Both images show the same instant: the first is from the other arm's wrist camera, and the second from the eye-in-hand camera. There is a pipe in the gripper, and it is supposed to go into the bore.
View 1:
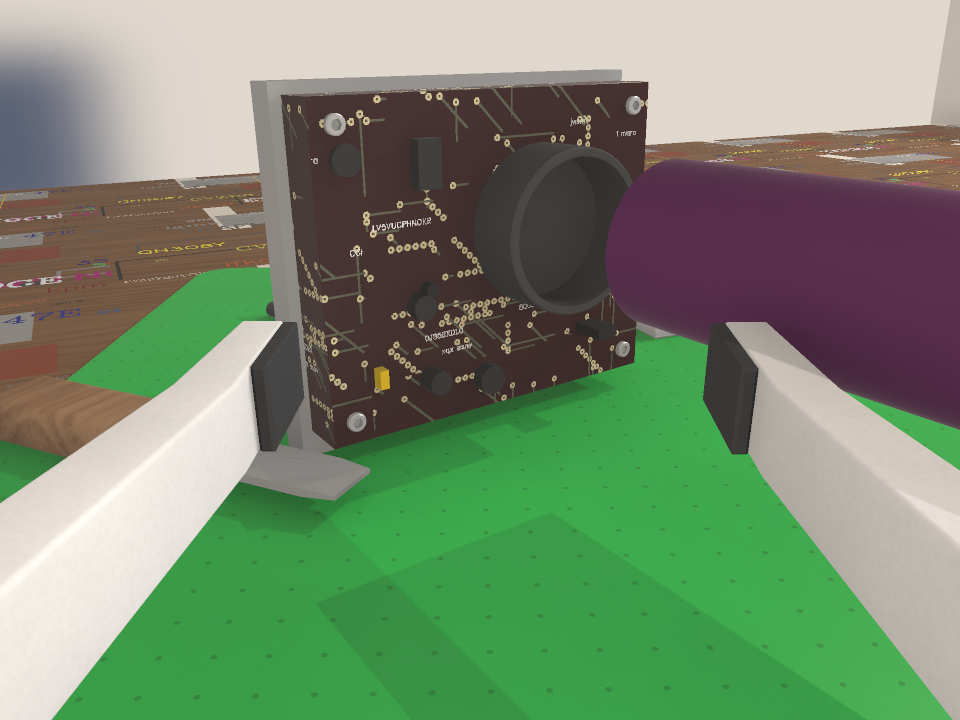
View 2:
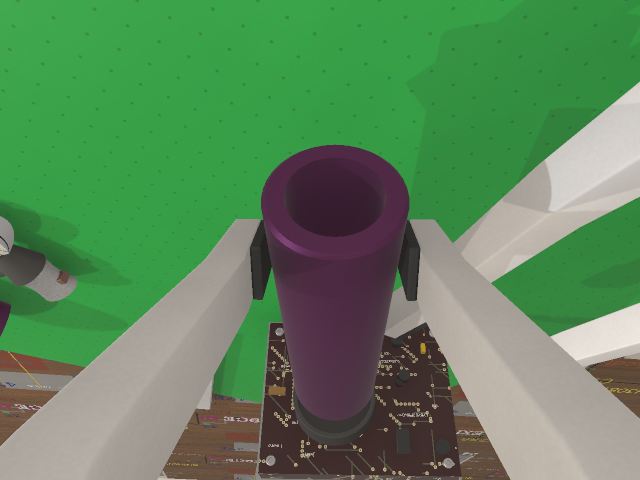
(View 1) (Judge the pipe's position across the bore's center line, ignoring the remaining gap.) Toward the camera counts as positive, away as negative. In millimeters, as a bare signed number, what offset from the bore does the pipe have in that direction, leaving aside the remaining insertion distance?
0.7
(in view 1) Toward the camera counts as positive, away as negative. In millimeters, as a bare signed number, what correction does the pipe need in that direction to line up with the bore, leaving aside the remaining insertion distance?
-0.7
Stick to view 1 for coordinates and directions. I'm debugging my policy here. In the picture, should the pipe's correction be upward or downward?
Downward
